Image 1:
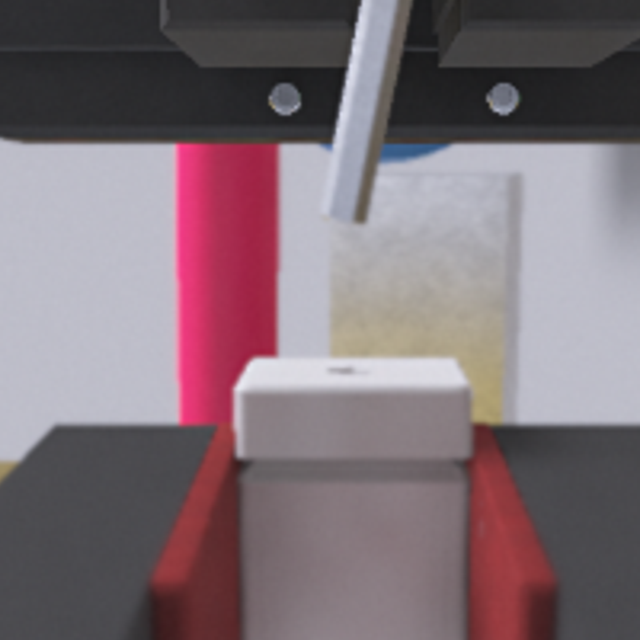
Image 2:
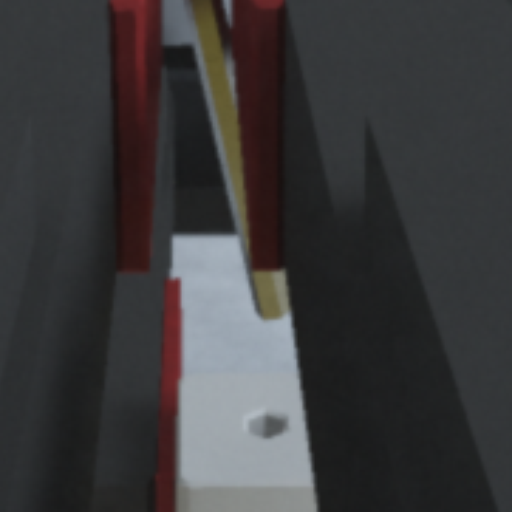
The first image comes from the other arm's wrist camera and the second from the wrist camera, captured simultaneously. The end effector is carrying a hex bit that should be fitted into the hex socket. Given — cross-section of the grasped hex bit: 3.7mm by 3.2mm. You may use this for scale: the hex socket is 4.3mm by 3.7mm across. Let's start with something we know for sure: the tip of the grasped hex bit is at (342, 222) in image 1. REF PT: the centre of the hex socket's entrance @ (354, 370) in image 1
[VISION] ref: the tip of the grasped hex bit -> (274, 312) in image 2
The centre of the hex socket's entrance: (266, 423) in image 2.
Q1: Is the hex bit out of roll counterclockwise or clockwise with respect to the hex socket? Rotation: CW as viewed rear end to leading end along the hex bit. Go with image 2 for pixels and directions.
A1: counterclockwise
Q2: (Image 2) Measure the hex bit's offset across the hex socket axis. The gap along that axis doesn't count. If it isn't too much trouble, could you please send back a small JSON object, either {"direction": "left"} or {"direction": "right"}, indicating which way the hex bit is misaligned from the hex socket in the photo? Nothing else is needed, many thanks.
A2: {"direction": "right"}
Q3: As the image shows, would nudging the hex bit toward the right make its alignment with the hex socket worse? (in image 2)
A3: Yes
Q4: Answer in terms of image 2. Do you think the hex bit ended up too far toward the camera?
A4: No
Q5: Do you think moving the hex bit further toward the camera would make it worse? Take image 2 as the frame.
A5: No
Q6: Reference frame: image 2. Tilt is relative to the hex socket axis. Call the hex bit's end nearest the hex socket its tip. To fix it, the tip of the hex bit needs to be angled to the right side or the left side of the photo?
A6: It needs to be angled to the left side.
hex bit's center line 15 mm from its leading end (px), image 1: (382, 23)
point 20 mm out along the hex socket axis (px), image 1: (354, 110)
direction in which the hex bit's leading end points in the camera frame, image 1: [-0.20, 0.96, 0.21]
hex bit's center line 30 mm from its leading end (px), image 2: (209, 27)
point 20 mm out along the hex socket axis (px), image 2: (265, 238)
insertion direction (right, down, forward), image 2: [0.01, 0.97, 0.23]
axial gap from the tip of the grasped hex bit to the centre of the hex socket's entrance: 12 mm
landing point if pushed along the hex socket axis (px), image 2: (274, 417)
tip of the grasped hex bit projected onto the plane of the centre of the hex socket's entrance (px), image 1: (342, 372)
